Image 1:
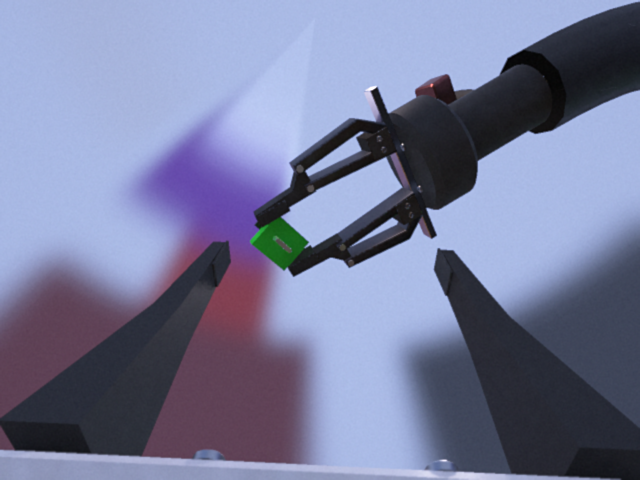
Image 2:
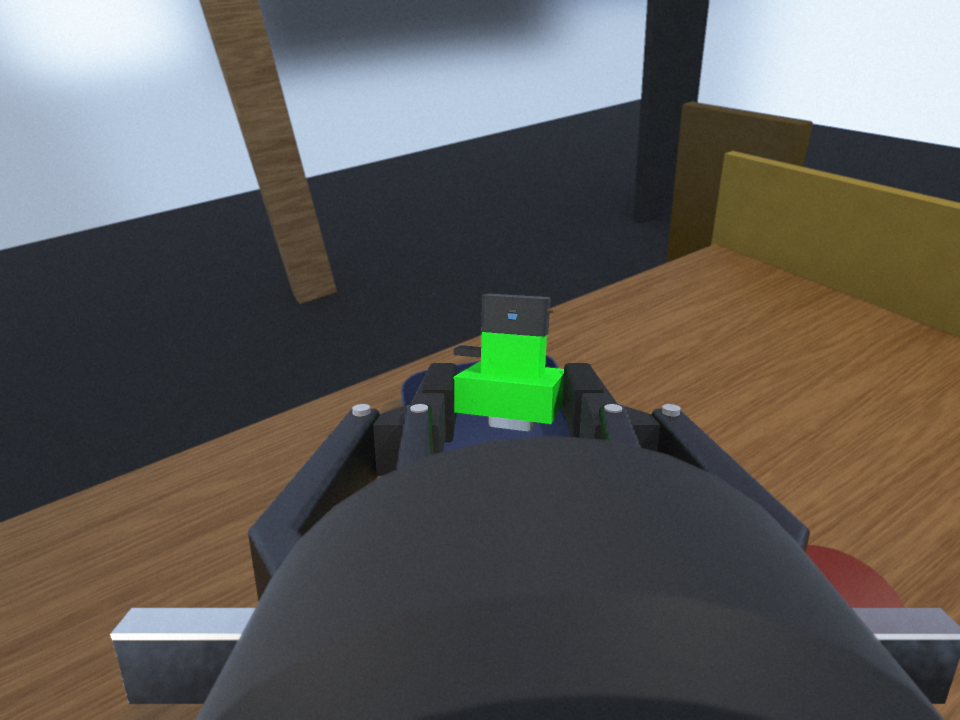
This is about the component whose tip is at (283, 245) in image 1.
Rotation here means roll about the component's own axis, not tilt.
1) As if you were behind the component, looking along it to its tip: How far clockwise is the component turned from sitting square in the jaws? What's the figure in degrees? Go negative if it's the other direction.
16.3
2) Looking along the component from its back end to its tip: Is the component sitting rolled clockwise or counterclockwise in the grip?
Clockwise
